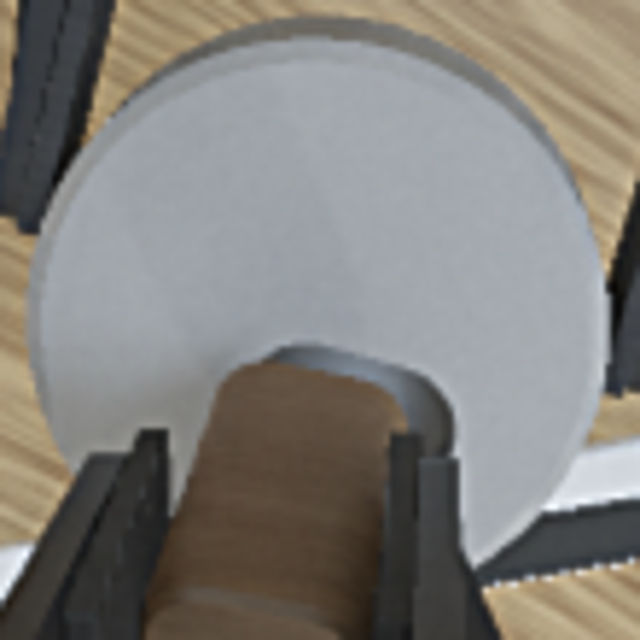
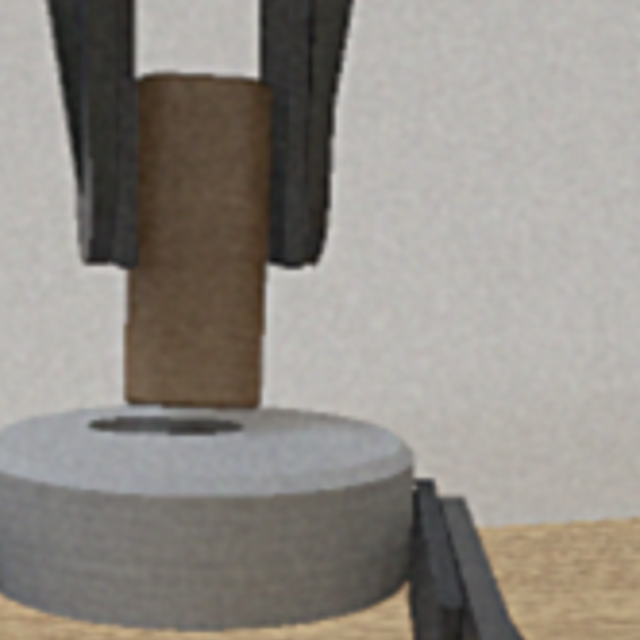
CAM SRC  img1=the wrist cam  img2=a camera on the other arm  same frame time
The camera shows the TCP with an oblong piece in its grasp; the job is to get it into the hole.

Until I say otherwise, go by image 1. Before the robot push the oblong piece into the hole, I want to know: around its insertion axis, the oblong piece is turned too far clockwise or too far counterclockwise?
Too far counterclockwise
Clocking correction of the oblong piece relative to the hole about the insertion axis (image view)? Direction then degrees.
CW 6 deg
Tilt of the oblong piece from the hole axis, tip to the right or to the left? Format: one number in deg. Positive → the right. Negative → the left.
2
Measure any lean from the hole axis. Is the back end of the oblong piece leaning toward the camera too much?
No
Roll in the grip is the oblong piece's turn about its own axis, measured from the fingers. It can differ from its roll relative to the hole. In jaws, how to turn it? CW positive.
-9°
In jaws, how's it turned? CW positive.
+9°
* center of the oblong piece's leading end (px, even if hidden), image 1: (310, 417)
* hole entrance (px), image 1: (347, 422)
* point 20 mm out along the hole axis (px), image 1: (336, 502)
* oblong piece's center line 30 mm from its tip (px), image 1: (265, 599)
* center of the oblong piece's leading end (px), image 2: (192, 408)
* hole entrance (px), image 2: (166, 425)
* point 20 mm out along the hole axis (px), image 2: (165, 257)
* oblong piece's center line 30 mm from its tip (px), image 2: (200, 154)
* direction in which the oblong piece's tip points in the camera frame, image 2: [-0.04, 0.99, 0.12]
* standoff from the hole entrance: 2.2 mm
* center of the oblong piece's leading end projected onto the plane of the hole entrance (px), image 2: (192, 426)
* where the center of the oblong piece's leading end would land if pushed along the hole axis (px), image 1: (312, 409)
